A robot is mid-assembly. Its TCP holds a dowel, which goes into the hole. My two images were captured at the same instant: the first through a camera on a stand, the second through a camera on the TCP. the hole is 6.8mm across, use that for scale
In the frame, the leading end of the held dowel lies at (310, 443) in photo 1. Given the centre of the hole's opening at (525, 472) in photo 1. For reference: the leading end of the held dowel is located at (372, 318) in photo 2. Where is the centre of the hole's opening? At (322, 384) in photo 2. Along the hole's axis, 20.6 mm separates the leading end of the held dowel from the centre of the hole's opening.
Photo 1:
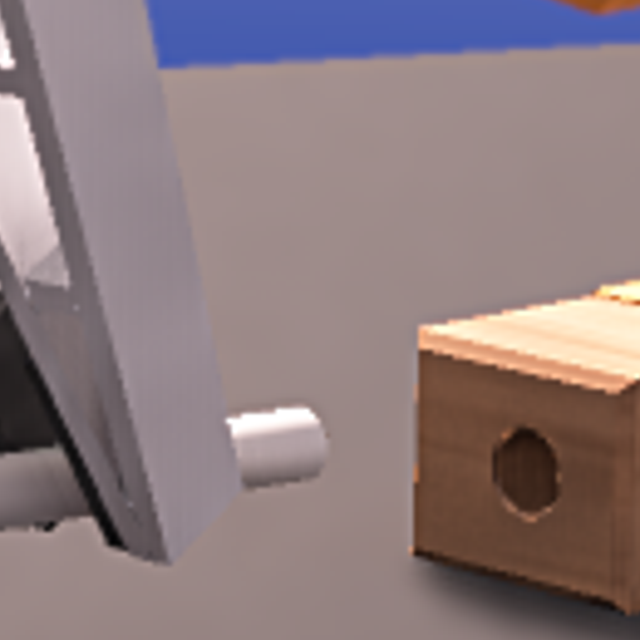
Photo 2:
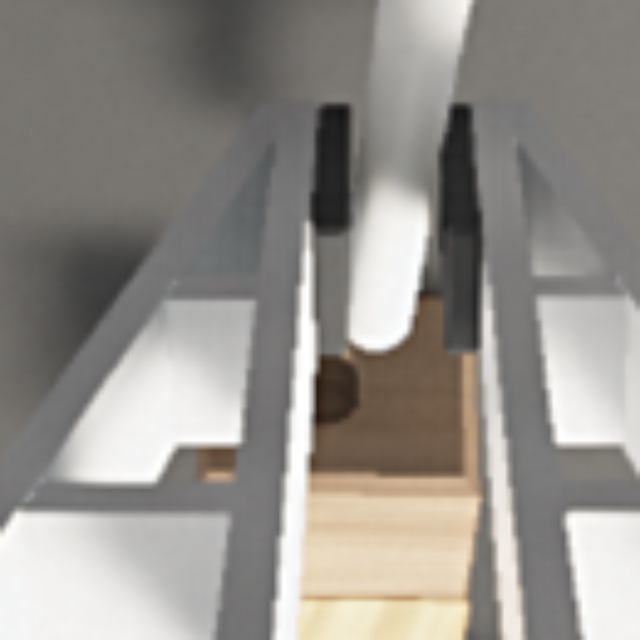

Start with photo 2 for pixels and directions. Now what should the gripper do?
Swing the dowel's rear end 3° left, pivoting on its leading end. Move the dowel 4 mm left and 5 mm away from the camera. Then slide it straight in.
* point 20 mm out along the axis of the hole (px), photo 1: (349, 510)
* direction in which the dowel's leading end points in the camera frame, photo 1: [0.72, -0.10, 0.69]
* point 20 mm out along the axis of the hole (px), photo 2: (324, 267)
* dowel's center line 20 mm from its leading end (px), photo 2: (394, 184)
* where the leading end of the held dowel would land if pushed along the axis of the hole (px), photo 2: (365, 437)
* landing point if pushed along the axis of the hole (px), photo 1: (492, 406)

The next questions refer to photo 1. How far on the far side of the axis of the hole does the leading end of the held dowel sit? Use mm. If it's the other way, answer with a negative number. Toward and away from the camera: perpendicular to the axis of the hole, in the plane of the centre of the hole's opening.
2

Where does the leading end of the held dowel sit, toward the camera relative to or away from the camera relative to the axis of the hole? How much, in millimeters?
away, 2 mm

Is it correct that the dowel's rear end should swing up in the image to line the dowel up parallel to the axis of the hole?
no

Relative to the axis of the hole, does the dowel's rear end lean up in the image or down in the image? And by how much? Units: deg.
up, 2°
